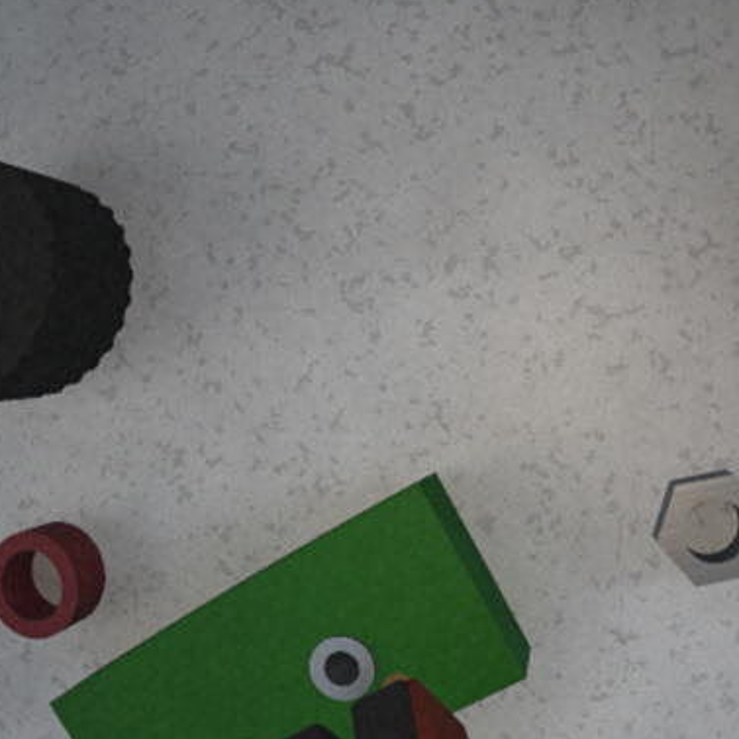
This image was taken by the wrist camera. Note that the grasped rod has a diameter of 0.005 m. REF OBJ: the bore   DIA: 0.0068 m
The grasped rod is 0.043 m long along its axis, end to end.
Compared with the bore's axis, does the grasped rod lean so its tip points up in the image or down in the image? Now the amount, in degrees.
Hard to tell from this view: somewhere between 25 degrees up and 19 degrees down. A closer look or another angle would help.
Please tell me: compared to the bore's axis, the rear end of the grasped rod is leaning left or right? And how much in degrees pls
Can't tell exactly from this view: probably between 33 degrees left and 11 degrees right. I'd look again from closer, or from another side.
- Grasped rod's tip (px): [398, 686]
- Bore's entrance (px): [341, 668]
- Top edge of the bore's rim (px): [341, 651]
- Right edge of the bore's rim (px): [359, 669]
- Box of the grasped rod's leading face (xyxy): [383, 673, 412, 700]
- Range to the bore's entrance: 16.8 cm
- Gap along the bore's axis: 8.0 mm
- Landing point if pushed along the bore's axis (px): [406, 672]
